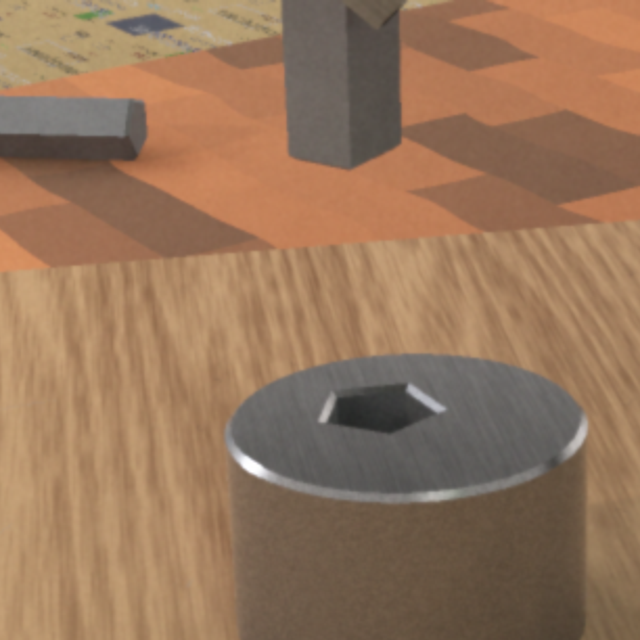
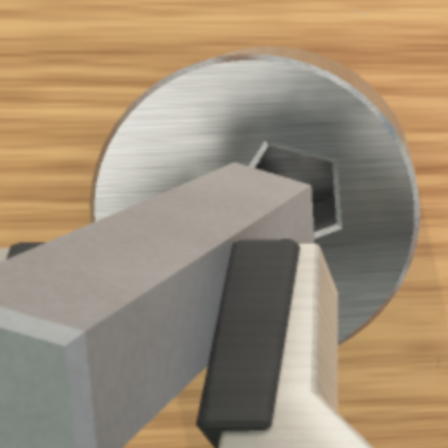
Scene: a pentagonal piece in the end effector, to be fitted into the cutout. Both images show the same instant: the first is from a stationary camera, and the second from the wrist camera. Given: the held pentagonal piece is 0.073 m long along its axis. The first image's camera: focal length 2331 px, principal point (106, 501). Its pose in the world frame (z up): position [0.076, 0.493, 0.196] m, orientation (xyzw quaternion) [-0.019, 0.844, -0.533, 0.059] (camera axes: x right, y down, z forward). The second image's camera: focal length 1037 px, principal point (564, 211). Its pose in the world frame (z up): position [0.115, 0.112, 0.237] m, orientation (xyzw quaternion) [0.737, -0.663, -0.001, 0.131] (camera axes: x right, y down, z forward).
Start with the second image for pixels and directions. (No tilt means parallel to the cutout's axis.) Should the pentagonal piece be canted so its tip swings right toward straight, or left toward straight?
Left

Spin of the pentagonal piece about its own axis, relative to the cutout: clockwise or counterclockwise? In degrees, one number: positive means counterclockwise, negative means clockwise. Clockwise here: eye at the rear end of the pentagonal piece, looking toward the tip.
-0.9

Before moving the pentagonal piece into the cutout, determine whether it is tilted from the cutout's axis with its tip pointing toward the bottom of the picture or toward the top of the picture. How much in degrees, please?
0.9° down

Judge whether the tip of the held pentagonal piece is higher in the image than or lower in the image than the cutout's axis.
Higher
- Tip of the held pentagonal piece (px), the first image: (342, 147)
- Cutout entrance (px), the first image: (379, 407)
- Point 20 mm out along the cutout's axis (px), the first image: (375, 297)
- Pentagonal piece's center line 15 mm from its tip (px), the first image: (339, 62)
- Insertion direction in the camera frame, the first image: [0.08, 0.90, 0.43]
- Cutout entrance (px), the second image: (289, 196)
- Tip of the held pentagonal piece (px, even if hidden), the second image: (261, 223)
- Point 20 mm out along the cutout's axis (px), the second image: (279, 217)
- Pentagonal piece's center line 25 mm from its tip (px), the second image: (202, 262)
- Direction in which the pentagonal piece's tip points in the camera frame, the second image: [0.00, -0.18, 0.98]
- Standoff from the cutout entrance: 46.2 mm
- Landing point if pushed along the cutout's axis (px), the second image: (288, 173)
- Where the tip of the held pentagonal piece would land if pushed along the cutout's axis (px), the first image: (352, 409)

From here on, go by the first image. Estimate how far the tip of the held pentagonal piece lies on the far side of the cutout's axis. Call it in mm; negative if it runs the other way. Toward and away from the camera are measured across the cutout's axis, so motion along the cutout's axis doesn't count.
-0.5

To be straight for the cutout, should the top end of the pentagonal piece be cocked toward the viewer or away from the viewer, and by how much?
Away from the viewer, 10.1°

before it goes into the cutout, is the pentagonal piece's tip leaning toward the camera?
no
